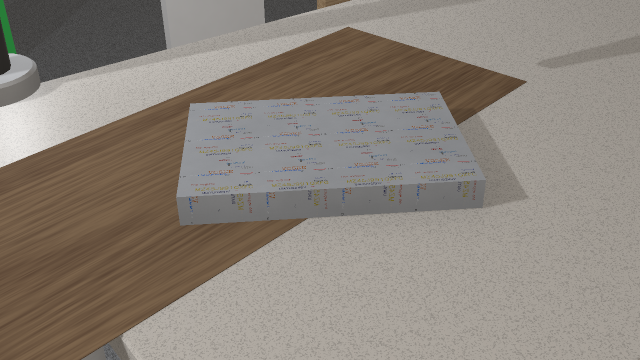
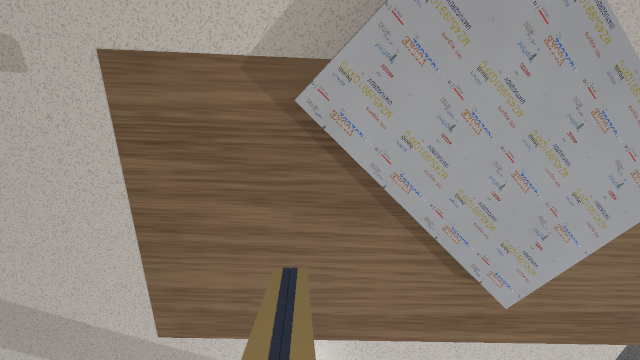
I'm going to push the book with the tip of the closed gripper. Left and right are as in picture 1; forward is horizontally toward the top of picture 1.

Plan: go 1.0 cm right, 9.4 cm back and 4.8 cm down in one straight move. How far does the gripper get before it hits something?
All the way
